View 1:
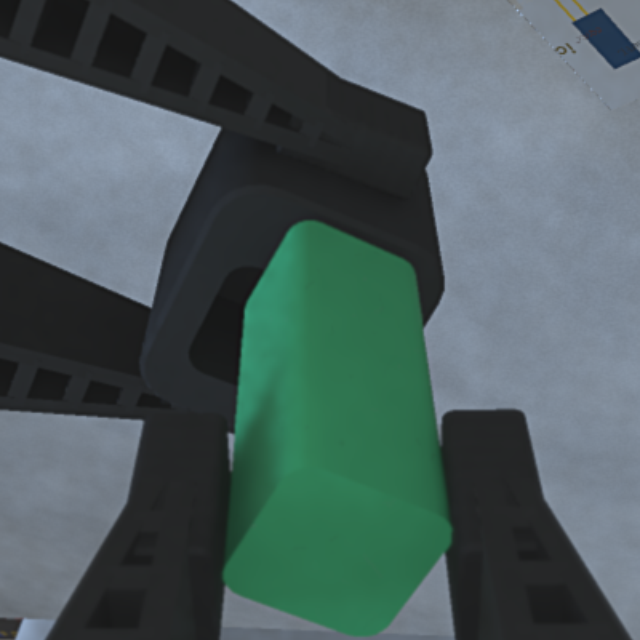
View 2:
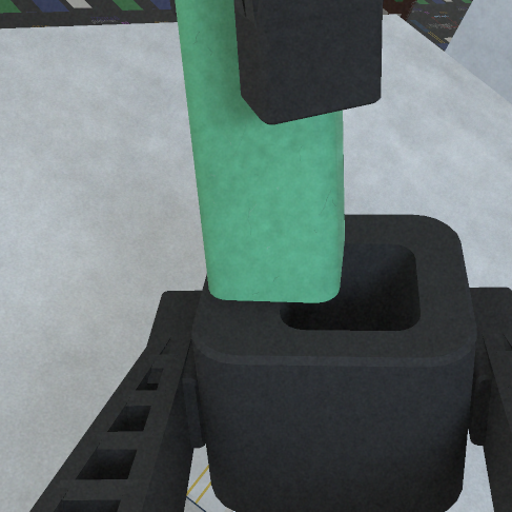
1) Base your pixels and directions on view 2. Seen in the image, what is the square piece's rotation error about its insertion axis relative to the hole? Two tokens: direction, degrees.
clockwise 2
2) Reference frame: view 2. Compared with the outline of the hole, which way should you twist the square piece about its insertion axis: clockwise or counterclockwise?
Twist it counterclockwise.
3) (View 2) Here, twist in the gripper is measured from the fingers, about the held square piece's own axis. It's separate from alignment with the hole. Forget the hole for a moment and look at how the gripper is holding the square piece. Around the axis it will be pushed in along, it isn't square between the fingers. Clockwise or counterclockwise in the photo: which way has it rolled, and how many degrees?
clockwise, 29 degrees
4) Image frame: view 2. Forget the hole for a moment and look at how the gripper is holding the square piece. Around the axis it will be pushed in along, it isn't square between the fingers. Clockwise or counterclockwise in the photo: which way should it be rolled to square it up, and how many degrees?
counterclockwise, 29 degrees
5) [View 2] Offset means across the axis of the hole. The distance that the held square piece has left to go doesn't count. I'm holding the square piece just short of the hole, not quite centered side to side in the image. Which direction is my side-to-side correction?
Rightward.
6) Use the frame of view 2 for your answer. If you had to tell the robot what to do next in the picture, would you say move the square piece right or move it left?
I'd say move it right.
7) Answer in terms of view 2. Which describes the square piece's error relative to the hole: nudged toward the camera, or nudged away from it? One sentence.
It's nudged away from the camera.
